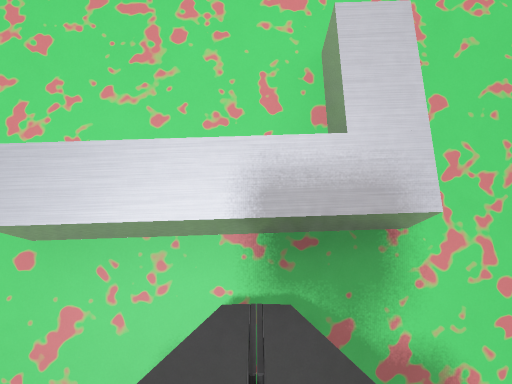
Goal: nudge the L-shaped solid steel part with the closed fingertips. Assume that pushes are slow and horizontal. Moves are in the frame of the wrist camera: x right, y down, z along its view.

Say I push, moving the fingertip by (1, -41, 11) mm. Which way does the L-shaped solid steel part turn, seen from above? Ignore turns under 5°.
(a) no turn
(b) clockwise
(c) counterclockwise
a
